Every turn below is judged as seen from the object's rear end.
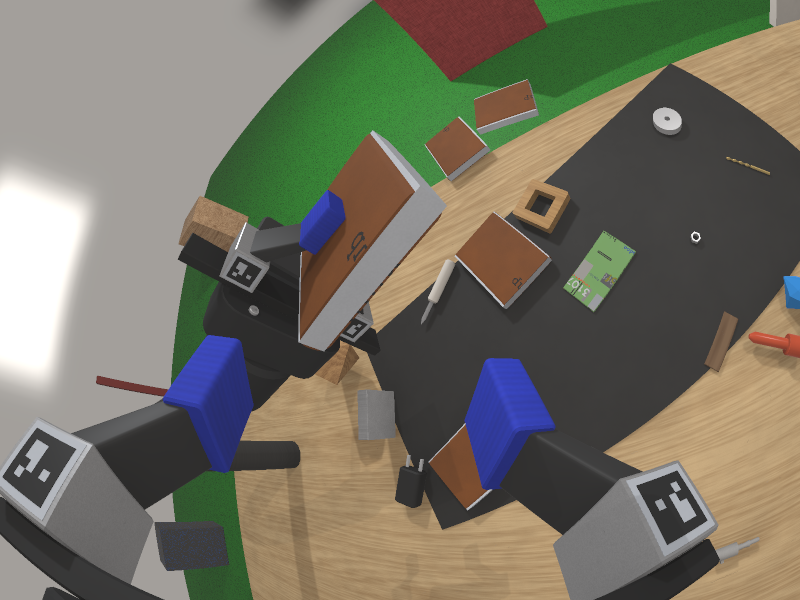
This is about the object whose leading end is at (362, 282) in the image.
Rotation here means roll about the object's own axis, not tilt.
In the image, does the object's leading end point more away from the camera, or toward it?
toward
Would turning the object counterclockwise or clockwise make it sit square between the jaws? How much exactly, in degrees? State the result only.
5° counterclockwise
